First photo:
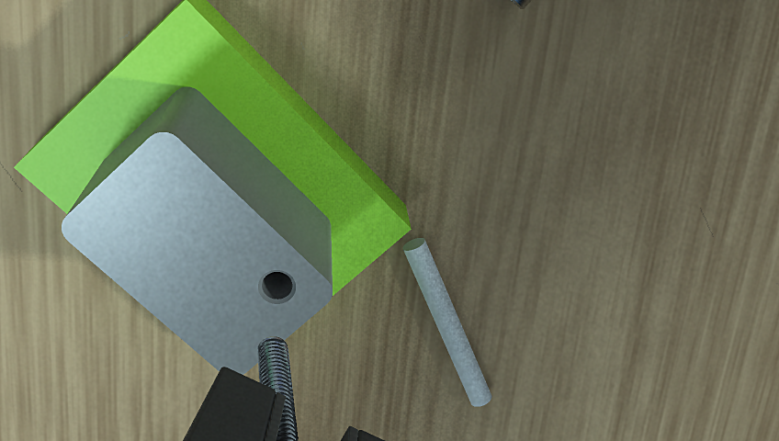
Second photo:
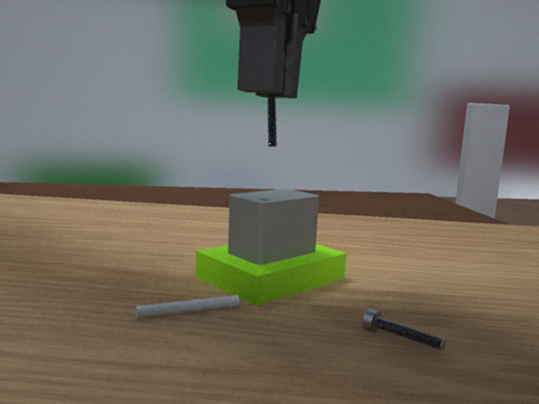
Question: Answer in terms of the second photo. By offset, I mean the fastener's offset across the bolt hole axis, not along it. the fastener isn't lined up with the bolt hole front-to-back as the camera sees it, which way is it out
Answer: forward, toward the camera
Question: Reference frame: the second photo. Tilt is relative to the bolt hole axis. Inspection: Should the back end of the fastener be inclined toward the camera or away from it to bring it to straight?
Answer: The back end should be inclined 5° away from the camera.
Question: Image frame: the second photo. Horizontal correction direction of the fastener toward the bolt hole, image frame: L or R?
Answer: L
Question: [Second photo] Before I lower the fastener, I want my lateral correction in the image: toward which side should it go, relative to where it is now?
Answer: The left.
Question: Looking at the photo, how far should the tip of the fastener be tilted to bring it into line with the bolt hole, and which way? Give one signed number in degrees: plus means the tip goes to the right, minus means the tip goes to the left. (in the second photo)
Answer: -4°
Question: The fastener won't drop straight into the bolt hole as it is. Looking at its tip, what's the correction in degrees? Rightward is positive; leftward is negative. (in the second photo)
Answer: -4°
